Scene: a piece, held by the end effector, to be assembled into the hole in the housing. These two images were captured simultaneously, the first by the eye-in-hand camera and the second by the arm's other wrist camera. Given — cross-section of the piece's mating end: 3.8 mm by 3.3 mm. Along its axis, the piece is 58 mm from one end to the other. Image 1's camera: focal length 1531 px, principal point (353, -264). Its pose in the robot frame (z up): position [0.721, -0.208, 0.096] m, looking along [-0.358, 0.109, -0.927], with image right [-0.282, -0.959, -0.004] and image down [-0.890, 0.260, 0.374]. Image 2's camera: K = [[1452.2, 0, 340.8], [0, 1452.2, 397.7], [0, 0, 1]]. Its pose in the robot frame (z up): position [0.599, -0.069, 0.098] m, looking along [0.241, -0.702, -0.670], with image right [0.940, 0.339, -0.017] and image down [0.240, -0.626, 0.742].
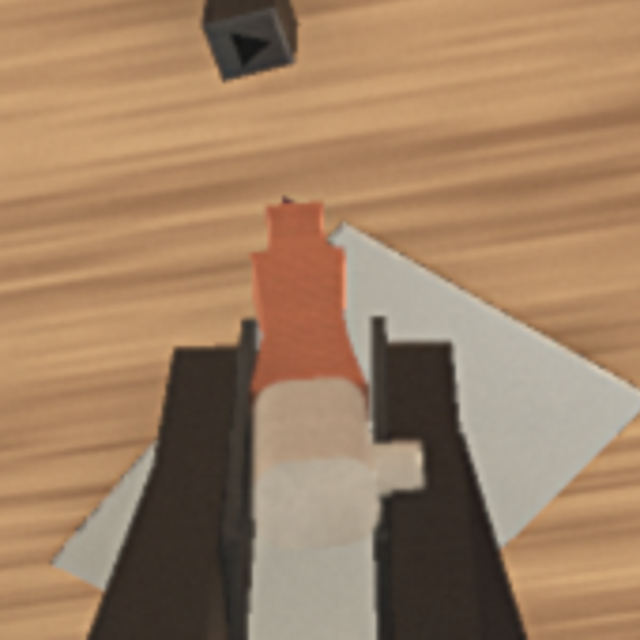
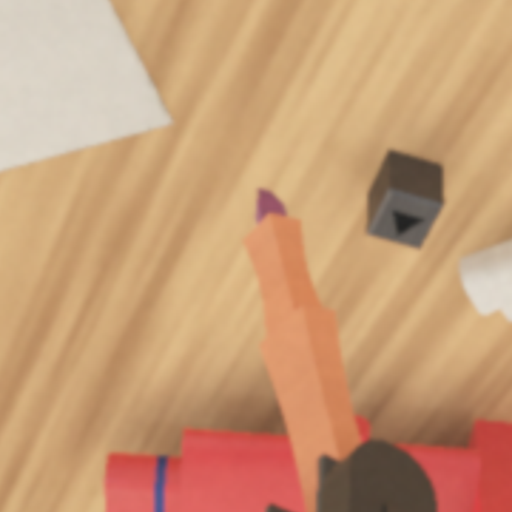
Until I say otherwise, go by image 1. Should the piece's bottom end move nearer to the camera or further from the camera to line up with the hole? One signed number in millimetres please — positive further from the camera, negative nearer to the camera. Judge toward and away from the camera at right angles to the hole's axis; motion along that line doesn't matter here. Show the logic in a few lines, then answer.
Image 1: leading end at (294, 207), hole at (248, 47)
Image 2: leading end at (261, 191), hole at (405, 222)
Let g be the gap along the axis, d the offset away from image 1's camera, and s the offset to the right in image 1
s ≈ 6.0 mm
In image 1 it looks 15.2 mm out along the axis: 0.55 g + 0.83 d - 0.03 s = 15.2
In image 2 it looks -3.9 mm out along the axis: 0.66 g - 0.53 d + 0.54 s = -3.9
Solving: g = 2.7 mm, d = 16.8 mm
Answer: -16.8

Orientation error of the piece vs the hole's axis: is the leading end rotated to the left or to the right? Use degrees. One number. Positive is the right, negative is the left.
-2

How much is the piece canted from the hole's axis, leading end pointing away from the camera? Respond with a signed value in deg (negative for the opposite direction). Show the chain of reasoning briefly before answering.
If it were straight, the piece would be seen about 39° from end-on
It's seen about 18° from end-on
Its back end leans 39 - 18 = 21° nearer to the camera, so its leading end points further from the camera
Answer: 21

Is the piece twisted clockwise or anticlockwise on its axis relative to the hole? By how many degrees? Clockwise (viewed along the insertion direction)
clockwise, 15°
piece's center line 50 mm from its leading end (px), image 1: (312, 444)
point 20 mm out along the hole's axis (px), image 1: (232, 177)
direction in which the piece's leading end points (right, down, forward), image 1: [-0.06, -0.02, 1.00]
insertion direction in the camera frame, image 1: [0.00, -0.37, 0.93]
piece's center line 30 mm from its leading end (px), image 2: (321, 423)
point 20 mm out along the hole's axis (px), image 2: (407, 343)
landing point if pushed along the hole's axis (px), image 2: (262, 176)
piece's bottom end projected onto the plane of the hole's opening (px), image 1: (295, 190)

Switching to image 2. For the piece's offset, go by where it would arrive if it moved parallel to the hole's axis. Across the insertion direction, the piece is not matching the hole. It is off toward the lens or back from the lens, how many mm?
Toward the lens, 6.2 mm.

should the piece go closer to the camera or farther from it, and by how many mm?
farther from the camera, 6.2 mm

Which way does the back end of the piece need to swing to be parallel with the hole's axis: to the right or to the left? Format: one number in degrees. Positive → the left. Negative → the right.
15

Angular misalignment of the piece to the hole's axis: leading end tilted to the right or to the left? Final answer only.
left
